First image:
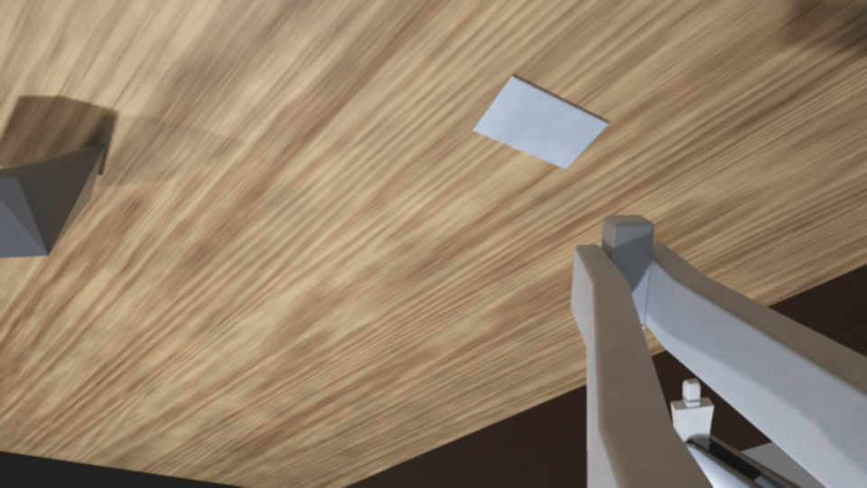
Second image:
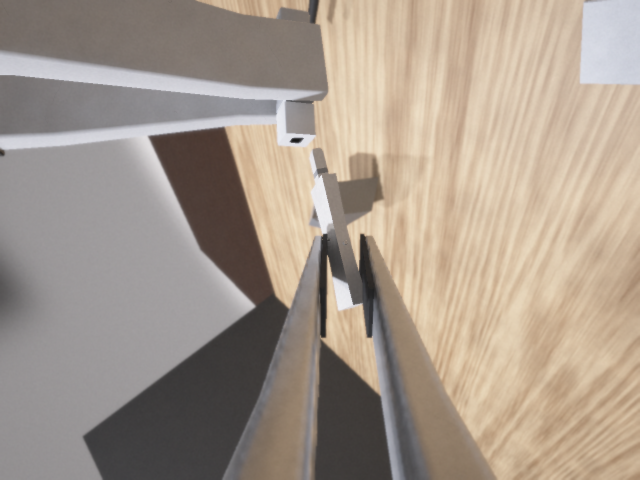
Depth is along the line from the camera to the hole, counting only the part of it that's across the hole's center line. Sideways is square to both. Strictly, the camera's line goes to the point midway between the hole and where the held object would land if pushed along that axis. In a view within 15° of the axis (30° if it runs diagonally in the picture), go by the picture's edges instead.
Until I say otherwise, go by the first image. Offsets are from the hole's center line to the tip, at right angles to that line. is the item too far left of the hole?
no

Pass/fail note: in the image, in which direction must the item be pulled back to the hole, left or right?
Left

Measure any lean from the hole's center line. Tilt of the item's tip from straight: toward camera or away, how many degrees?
Toward, 10.4°

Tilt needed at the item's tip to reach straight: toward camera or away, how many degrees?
Away, 10.4°

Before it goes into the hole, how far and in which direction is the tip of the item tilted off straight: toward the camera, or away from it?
10.4° toward the camera

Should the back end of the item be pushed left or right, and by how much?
Left, 5.2°

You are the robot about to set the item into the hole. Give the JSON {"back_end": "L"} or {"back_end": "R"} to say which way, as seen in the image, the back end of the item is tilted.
{"back_end": "R"}

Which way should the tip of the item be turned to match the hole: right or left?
Right
